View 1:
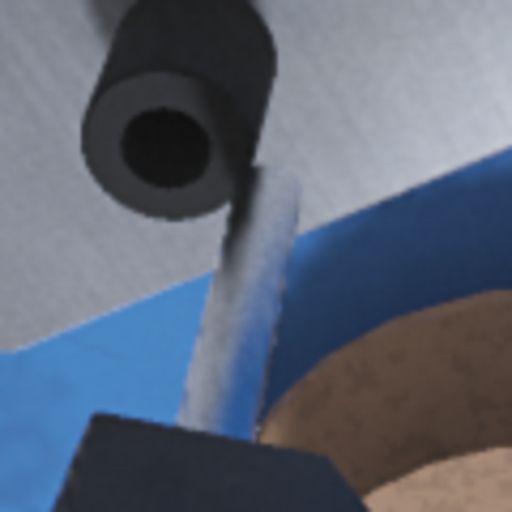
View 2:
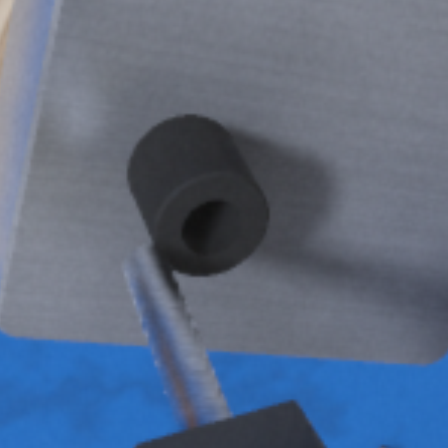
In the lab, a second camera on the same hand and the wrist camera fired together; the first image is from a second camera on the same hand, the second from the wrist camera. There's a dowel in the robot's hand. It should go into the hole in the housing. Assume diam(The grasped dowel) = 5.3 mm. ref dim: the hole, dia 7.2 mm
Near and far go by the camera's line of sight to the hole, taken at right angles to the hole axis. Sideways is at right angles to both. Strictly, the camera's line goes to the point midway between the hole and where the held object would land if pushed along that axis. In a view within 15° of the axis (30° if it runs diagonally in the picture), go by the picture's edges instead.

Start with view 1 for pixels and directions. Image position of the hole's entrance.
(165, 149)
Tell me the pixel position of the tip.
(268, 190)
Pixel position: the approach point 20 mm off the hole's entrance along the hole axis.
(115, 306)
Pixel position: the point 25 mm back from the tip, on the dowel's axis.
(221, 404)
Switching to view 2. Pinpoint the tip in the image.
(144, 263)
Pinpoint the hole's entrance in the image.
(212, 227)
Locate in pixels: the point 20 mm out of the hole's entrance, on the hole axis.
(264, 334)
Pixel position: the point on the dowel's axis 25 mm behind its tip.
(197, 403)
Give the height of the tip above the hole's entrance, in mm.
0 mm
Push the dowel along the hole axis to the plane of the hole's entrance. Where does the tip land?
(144, 262)
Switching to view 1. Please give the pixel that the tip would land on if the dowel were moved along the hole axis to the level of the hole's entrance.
(269, 189)
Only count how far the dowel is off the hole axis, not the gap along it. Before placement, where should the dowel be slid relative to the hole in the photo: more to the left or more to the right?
It should be slid more to the left.
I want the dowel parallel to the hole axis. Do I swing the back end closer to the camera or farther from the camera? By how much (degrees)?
closer, 1°
